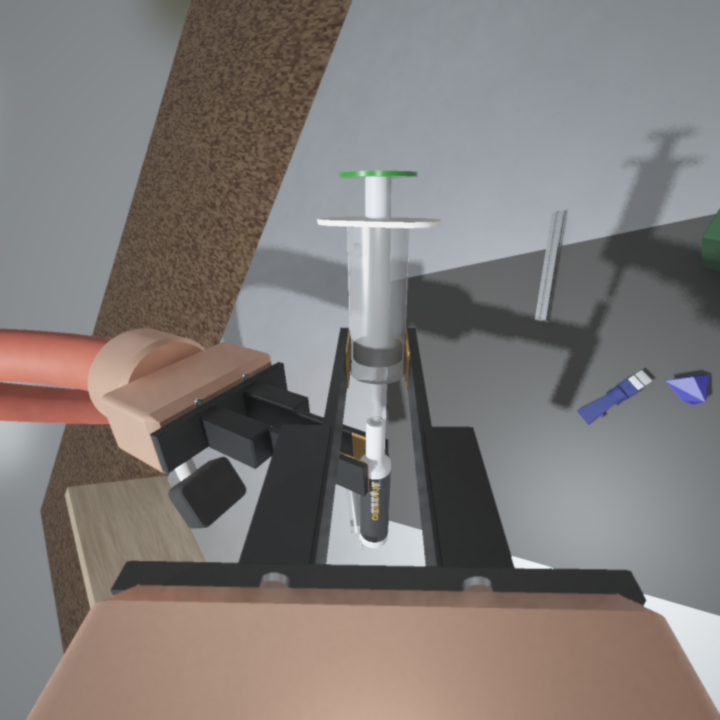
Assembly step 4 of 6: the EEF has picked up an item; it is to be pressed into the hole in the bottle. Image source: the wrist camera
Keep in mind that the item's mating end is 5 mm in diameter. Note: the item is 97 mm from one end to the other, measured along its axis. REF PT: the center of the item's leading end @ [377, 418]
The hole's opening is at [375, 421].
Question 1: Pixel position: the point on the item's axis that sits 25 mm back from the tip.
[377, 366]
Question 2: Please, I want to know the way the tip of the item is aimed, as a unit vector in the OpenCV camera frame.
[0.00, 0.92, 0.39]
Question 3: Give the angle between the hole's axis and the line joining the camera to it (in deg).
54
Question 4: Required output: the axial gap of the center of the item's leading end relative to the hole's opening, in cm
0.30
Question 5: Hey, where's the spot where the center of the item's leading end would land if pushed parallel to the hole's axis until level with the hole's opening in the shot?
[377, 424]
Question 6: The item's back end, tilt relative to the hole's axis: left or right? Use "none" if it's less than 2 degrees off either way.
none
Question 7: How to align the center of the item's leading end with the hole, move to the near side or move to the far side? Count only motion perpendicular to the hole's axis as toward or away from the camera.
far side
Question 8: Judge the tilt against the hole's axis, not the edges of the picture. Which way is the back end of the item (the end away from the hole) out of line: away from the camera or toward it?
Away from the camera
